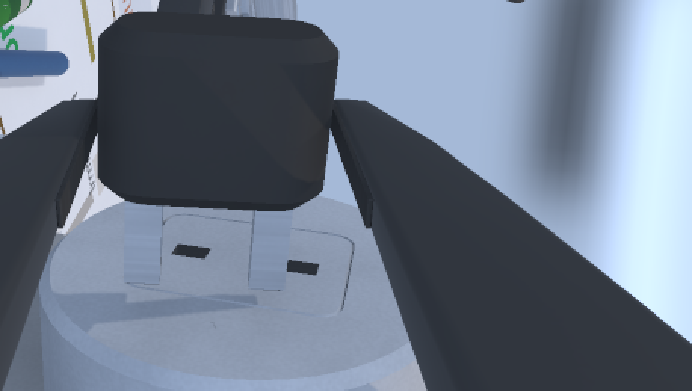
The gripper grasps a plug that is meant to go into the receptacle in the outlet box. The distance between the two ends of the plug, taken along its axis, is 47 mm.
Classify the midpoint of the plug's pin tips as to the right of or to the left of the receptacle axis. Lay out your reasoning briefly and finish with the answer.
Leading end at [204, 282], receptacle at [244, 259]
Gap along the axis ≈ 3.0 mm
Pushed straight in, it lands at [203, 297]
Its miss has a component of 39.4 px to the left
Scale that way ≈ 5.3 px/mm
Offset = 39.4 / 5.3 = 7.4 mm
So: Left
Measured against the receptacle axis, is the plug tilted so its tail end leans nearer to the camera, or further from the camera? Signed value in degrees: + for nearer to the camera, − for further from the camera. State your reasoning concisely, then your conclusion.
If it were straight, the plug would be seen about 60° from end-on
It's seen about 57° from end-on
Its tail end leans 60 - 57 = 3° nearer to the camera, so its leading end points further from the camera
So: +3
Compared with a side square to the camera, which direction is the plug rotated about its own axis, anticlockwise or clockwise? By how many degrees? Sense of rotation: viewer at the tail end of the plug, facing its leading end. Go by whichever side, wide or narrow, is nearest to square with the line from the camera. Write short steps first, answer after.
Across its leading end, its midline runs from [124, 278] to [283, 286]
Square to the camera, that would run from [124, 277] to [283, 287]
So it's rolled about 1° anticlockwise
So: 1° anticlockwise
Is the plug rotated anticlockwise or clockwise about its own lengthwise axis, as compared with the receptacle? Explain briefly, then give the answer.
Across its leading end, its midline runs from [124, 278] to [283, 286]
Matched to the receptacle, that would run from [129, 267] to [282, 297]
So it's rolled about 15° anticlockwise
So: Anticlockwise
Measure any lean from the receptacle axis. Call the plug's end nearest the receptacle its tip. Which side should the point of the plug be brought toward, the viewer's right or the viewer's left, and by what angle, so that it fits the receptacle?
The viewer's right, 2°
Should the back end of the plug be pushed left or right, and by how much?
Left, 2°
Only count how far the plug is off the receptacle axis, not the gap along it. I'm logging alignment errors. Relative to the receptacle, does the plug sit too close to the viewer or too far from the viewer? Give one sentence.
It sits too close to the viewer.
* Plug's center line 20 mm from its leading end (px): [210, 181]
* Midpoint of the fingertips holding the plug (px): [214, 108]
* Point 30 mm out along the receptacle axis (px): [250, 114]
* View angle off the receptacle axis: 62°
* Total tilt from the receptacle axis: 3°
